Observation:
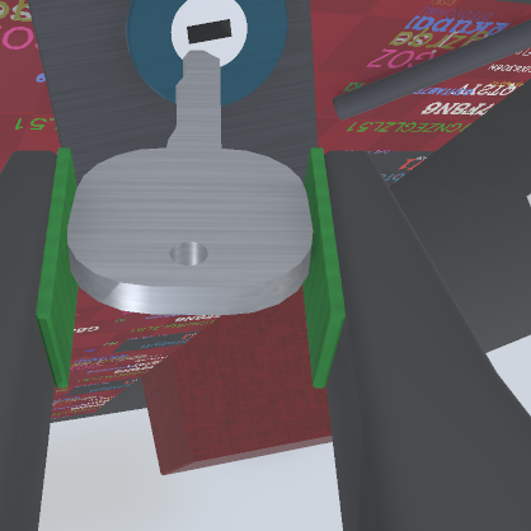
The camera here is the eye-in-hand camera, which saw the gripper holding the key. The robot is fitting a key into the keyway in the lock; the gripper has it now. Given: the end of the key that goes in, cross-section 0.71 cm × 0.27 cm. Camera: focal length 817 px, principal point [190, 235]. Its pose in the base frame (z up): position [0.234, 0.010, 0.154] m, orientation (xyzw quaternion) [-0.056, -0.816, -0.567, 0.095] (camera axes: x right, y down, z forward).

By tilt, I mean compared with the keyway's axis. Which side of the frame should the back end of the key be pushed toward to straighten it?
Right
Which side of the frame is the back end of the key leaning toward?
Left
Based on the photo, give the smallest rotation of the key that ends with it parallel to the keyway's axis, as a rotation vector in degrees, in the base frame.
[6, -10, -8]
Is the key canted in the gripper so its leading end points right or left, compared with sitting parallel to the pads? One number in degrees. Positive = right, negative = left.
1
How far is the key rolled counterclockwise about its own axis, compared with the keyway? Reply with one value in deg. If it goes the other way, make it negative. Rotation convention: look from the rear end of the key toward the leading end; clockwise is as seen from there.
-7
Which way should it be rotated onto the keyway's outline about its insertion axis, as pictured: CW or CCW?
CCW
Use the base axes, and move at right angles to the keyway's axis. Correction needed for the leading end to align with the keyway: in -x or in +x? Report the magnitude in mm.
4.6 mm -x
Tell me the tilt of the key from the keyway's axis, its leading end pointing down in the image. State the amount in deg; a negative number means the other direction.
-8
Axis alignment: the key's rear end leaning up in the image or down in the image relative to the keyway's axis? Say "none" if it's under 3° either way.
down
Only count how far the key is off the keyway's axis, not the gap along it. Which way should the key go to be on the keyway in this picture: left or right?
right
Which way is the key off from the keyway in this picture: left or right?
left
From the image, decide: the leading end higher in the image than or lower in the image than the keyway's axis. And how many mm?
0.6 mm lower
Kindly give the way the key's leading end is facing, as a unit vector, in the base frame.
[-0.21, 0.54, -0.81]
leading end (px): [196, 58]
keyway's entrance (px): [209, 31]
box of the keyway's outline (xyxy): [186, 18, 231, 44]
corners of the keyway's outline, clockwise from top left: [186, 26], [229, 18], [231, 36], [188, 44]
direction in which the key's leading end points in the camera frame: [0.02, -0.60, 0.80]
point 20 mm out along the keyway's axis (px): [236, 67]
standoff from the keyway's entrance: 12.8 mm
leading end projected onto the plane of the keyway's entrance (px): [182, 36]
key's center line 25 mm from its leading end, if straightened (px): [232, 115]
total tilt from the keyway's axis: 14°
